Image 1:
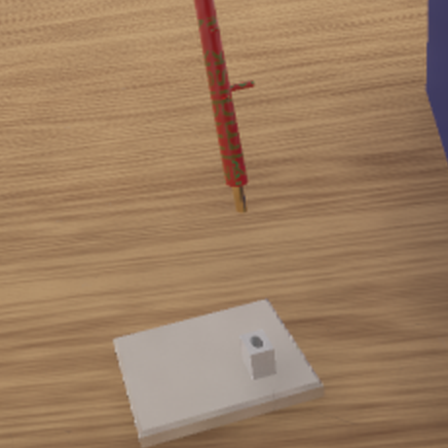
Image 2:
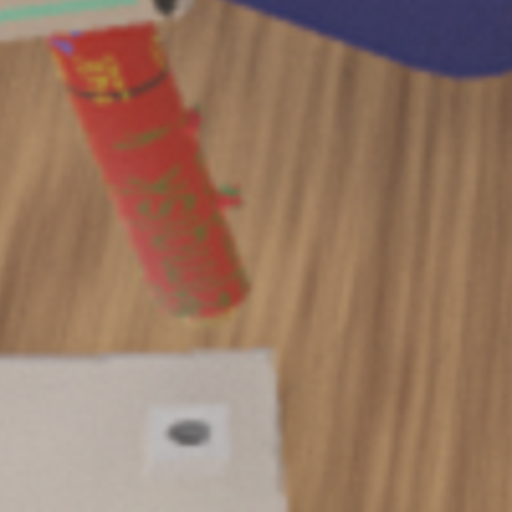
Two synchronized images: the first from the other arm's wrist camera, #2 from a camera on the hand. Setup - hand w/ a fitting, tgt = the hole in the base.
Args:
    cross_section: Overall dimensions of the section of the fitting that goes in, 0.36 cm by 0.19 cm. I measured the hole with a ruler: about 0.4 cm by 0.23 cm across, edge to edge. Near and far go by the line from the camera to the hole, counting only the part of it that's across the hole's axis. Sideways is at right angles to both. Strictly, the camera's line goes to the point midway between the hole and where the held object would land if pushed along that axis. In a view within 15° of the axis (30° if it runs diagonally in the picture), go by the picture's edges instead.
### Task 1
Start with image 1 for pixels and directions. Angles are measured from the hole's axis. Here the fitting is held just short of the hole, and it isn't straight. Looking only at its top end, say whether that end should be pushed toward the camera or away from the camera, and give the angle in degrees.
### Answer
Toward the camera, 14°

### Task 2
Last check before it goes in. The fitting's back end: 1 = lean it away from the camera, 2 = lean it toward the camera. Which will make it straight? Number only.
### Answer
2

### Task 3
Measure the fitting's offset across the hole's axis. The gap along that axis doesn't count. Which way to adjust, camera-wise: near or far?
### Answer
Near.

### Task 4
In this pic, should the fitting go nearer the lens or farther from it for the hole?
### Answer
Nearer

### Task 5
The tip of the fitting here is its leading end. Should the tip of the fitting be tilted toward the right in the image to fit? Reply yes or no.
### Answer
no

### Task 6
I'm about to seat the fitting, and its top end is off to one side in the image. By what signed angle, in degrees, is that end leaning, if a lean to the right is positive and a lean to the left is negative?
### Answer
-4°

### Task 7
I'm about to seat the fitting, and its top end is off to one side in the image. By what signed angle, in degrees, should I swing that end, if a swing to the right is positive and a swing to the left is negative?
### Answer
4°
